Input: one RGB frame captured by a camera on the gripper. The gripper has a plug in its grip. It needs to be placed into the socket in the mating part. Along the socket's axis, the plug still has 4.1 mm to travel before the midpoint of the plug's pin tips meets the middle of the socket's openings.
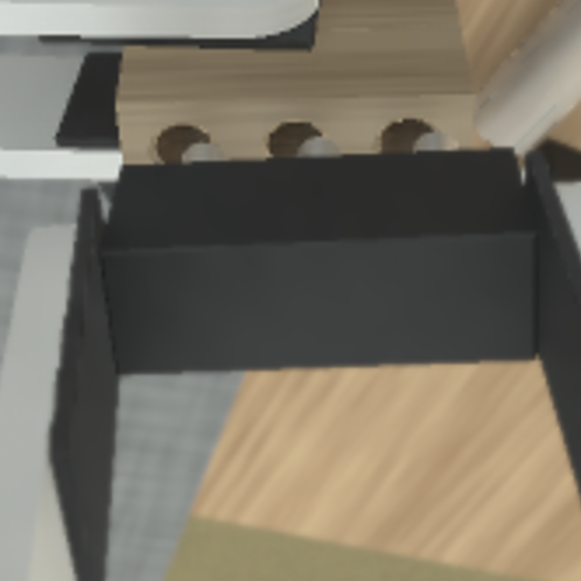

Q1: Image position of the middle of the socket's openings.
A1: (295, 148)

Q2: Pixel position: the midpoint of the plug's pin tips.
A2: (319, 157)

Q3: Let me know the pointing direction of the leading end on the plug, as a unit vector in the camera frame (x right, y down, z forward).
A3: [0.05, -0.39, 0.92]

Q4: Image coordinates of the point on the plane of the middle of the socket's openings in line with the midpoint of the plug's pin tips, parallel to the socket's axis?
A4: (318, 132)

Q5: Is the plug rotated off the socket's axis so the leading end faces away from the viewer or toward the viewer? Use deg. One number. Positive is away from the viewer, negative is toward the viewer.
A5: 11

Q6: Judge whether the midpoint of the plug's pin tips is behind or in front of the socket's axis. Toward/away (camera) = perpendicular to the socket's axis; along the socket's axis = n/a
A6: in front

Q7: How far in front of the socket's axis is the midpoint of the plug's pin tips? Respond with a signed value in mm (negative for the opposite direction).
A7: 2

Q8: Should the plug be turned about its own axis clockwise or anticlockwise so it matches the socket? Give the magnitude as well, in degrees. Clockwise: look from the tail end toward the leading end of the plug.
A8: 2 degrees clockwise

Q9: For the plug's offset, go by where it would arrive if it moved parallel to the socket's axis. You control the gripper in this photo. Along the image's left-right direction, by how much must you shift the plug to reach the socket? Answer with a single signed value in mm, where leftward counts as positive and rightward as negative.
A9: +2 mm

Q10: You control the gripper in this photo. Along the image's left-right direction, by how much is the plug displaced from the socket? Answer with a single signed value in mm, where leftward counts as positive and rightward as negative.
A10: -2 mm
